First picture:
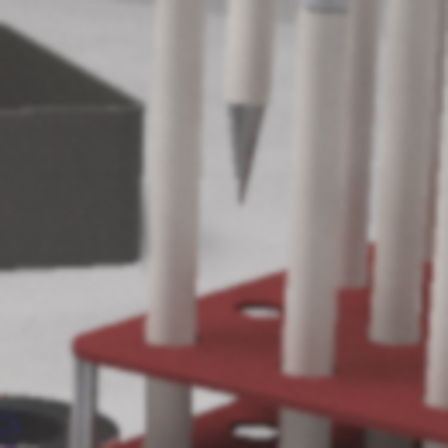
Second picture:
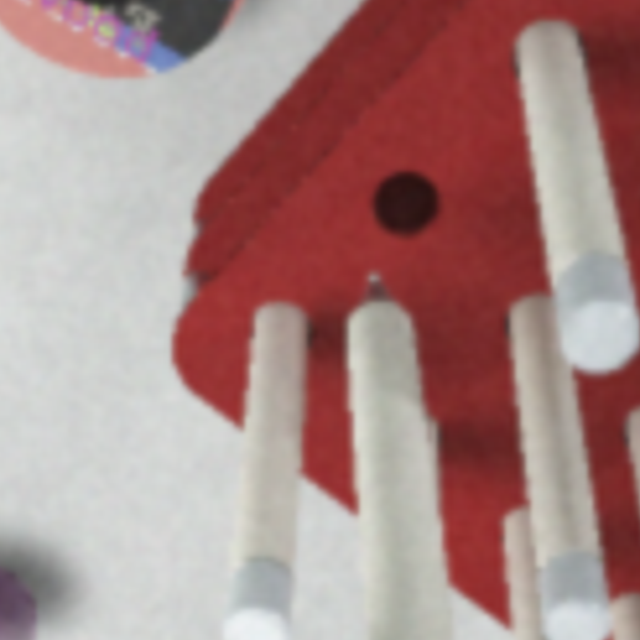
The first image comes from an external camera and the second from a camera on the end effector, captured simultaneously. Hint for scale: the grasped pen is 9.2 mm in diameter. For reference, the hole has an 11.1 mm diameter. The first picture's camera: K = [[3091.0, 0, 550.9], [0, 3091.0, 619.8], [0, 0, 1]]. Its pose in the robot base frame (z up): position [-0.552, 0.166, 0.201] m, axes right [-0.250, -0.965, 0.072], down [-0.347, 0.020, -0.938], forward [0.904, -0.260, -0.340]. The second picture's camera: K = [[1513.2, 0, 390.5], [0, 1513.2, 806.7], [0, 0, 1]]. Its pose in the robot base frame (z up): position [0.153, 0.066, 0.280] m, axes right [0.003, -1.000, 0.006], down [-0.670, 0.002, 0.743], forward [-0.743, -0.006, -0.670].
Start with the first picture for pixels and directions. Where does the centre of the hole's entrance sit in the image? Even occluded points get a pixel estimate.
[261, 308]
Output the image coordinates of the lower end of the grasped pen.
[240, 205]
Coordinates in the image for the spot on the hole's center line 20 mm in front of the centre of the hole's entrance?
[265, 209]
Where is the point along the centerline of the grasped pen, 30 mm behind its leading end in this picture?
[250, 50]
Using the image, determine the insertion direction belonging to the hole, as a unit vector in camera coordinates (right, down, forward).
[-0.07, 0.94, 0.34]
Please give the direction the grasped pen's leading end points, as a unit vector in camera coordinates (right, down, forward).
[-0.09, 0.97, 0.23]
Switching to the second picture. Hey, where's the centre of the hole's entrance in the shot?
[406, 205]
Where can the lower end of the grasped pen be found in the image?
[374, 275]
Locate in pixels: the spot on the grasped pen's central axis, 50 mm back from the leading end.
[390, 434]
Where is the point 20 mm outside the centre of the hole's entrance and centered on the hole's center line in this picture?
[407, 268]
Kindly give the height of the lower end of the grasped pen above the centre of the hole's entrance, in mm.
20.8 mm
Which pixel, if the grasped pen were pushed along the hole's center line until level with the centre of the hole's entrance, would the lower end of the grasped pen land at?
[374, 209]
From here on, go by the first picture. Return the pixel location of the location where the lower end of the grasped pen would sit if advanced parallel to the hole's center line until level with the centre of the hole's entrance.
[236, 309]
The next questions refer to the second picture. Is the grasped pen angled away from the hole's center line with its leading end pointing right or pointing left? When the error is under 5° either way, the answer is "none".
none
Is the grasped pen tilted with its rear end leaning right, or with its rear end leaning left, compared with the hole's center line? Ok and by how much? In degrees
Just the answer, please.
Right, 2.6°
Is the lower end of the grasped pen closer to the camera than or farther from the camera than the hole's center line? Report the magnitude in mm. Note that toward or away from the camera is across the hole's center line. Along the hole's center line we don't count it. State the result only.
Farther, 0.7 mm
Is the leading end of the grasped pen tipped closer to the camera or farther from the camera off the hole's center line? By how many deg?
Farther, 6.3°
